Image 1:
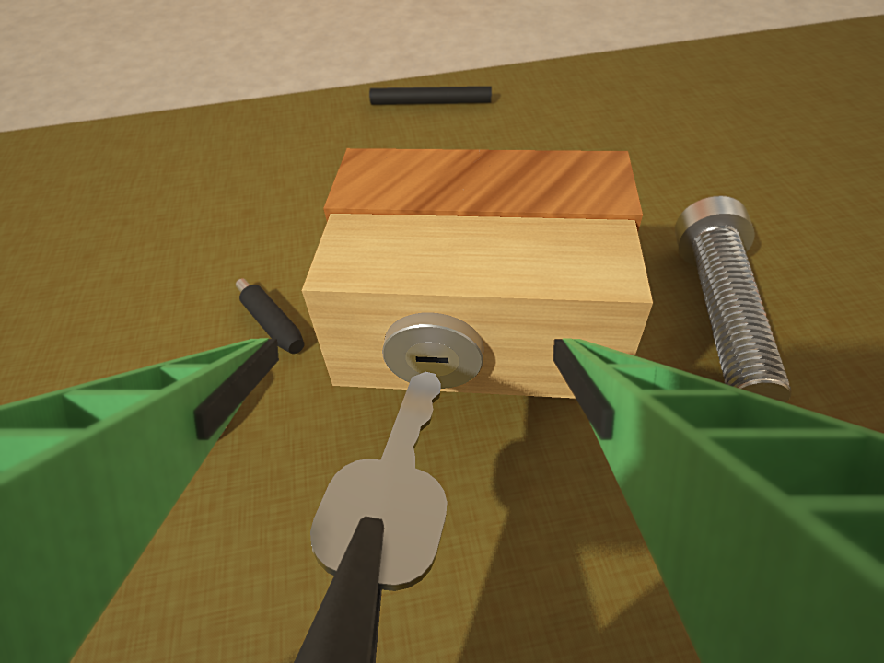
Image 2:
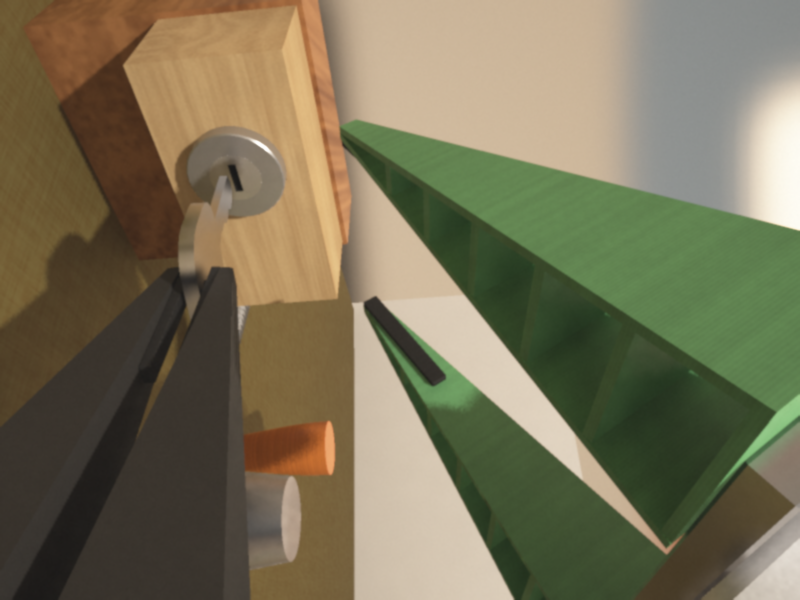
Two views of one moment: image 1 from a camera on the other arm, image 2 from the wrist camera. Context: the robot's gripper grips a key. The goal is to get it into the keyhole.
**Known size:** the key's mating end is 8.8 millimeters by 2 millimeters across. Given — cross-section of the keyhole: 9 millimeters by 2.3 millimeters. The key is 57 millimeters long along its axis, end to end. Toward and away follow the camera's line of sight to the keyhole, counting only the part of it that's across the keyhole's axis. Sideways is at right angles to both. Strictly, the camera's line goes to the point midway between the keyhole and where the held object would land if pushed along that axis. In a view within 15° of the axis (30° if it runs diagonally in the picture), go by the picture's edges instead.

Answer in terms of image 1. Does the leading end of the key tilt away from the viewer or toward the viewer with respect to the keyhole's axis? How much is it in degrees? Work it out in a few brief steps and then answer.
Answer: If it were straight, the key would be seen about 54° from end-on
It's seen about 49° from end-on
Its back end leans 54 - 49 = 5° toward the viewer, so its leading end points away from the viewer
=> 5 deg away
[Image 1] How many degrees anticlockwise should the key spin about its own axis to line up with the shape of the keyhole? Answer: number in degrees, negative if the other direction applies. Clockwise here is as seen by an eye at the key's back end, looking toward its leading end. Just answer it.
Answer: +5
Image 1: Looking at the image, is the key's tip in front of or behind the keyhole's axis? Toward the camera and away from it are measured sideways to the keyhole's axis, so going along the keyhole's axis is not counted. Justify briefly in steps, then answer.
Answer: Image 1: leading end at (430, 375), keyhole at (432, 359)
Image 2: leading end at (227, 186), keyhole at (235, 178)
Let g be the gap along the axis, d the offset away from image 1's camera, and s the offset to the right in image 1
s ≈ 0.0 mm
In image 1 it looks 4.2 mm out along the axis: 0.79 g + 0.62 d = 4.2
In image 2 it looks -1.5 mm across the axis (right is positive): -0.93 d + 0.38 s = -1.5
Solving: g = 4.1 mm, d = 1.6 mm
=> behind
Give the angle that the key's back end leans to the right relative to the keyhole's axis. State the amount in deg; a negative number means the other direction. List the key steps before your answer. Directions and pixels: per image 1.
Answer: Leading end at (430, 375)
30 mm back along its center line: (398, 467)
If it were straight, that would be at (416, 477)
The difference has a component of 18.8 px to the left
At about 4.28 px/mm, that's 18.8 / 4.28 = 4.4 mm
Its back end leans asin(4.4 / 30) = 8° that way, so its leading end points to the right
=> -8
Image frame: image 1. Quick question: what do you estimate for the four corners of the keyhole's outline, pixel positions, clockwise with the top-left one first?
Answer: (415, 356), (448, 357), (448, 363), (416, 361)
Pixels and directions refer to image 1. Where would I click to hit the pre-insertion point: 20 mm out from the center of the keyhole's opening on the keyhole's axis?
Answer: (423, 422)
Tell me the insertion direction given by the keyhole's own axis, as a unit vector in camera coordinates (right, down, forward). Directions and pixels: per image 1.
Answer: [0.10, -0.75, 0.66]
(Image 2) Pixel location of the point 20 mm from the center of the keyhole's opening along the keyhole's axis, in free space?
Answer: (221, 219)
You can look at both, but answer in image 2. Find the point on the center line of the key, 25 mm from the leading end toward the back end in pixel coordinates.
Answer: (215, 229)
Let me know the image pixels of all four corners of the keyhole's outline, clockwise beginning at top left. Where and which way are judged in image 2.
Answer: (227, 164), (235, 164), (243, 191), (236, 191)
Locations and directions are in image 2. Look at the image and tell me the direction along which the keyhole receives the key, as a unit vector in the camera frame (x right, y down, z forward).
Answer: [-0.01, -0.68, 0.73]
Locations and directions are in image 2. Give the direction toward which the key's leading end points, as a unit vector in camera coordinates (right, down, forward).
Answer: [-0.10, -0.57, 0.81]
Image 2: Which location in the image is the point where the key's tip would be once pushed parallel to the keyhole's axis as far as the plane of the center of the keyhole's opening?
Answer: (230, 178)
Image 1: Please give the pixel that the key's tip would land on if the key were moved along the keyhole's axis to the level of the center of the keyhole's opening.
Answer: (431, 363)
